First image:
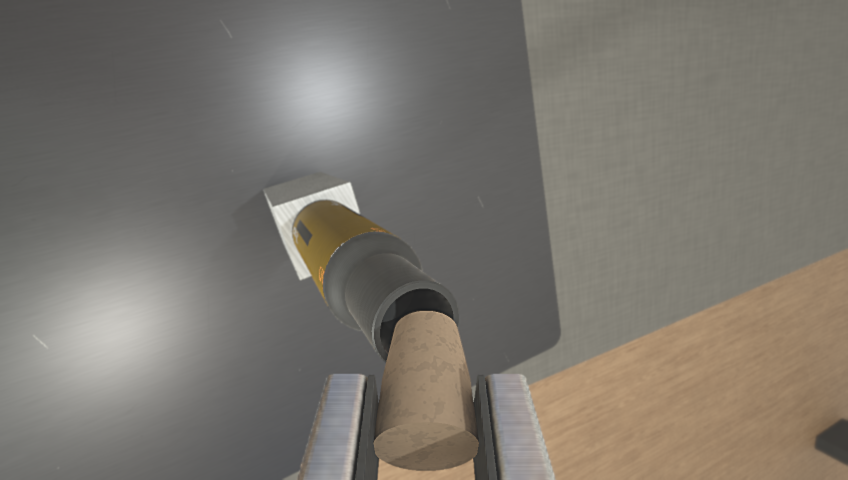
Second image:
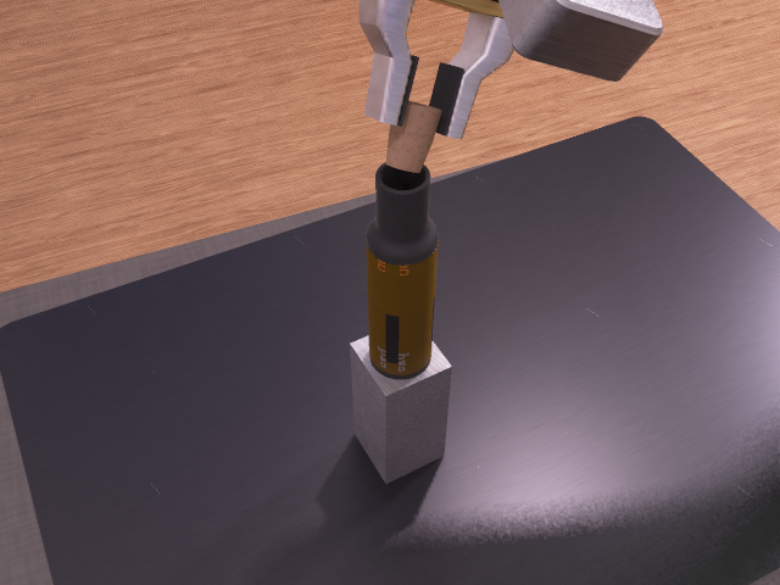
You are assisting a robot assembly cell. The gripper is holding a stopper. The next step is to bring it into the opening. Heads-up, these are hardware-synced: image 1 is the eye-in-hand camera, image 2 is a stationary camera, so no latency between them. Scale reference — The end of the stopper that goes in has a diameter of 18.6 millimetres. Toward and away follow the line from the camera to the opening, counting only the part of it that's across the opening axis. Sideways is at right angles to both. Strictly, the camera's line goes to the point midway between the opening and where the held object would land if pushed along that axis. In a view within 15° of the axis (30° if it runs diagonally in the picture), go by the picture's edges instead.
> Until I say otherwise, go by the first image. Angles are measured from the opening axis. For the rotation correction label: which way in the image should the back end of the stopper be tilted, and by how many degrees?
Right, 34°

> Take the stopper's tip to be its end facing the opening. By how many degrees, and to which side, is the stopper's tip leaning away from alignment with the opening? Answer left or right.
34 degrees, right

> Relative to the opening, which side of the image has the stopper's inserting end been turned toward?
Right

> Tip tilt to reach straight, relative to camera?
8° away from the camera.
